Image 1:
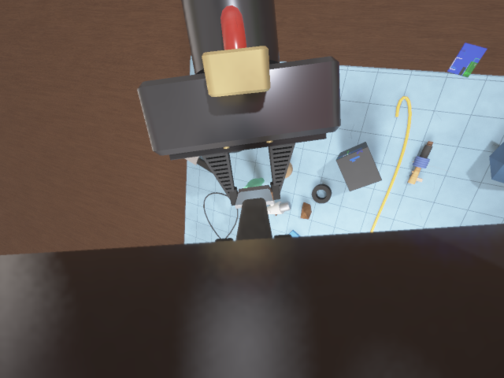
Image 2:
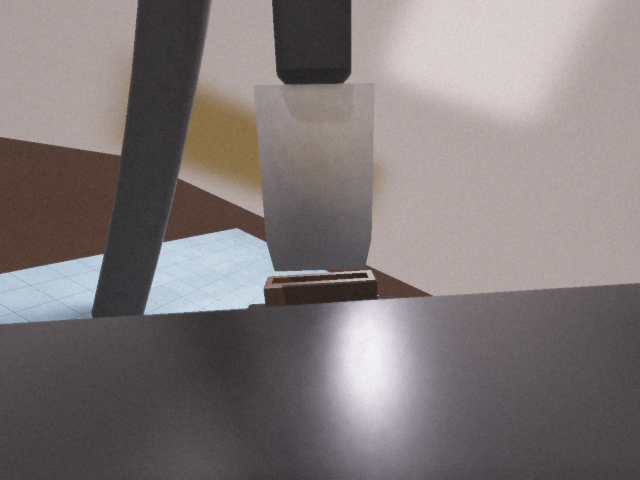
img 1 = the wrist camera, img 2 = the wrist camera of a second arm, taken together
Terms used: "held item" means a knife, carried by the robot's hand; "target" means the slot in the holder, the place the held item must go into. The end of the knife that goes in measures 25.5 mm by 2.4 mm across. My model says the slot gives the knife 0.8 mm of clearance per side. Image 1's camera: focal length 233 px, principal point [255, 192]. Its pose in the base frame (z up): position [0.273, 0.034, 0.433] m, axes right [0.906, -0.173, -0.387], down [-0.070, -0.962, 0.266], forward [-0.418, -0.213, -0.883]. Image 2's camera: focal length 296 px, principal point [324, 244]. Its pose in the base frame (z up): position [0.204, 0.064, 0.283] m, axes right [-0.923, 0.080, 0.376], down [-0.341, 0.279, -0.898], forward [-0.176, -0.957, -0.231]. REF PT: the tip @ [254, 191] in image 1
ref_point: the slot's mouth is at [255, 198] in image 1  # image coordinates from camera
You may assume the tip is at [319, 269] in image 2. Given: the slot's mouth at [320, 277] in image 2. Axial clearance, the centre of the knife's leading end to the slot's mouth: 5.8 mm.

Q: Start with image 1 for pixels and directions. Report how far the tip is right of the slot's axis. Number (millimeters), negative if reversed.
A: -1.2
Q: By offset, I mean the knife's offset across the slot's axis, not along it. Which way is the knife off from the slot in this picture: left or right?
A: left
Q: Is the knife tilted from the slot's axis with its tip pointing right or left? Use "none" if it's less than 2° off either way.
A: none
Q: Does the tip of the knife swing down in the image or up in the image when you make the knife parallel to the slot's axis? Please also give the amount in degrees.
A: 1° down
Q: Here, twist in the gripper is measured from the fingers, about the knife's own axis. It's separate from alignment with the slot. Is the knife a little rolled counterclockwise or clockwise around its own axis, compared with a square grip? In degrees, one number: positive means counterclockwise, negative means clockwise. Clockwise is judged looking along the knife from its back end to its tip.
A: 4
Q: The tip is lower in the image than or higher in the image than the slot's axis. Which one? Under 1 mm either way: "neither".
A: higher
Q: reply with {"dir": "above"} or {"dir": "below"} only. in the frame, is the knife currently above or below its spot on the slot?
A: {"dir": "above"}
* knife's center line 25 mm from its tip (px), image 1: [254, 198]
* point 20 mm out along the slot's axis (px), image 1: [256, 204]
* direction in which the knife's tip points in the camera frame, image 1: [-0.01, -0.22, 0.97]
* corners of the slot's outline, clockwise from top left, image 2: [273, 278], [366, 272], [368, 277], [271, 283]
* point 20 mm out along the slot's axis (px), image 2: [316, 208]
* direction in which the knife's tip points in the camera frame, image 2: [0.02, 0.96, 0.27]
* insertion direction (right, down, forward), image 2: [0.05, 0.96, 0.28]
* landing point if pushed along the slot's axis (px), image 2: [321, 290]
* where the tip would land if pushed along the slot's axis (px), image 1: [254, 189]
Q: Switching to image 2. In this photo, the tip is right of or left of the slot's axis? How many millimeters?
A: 0.1 mm right
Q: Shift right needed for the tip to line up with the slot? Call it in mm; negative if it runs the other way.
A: -0.1
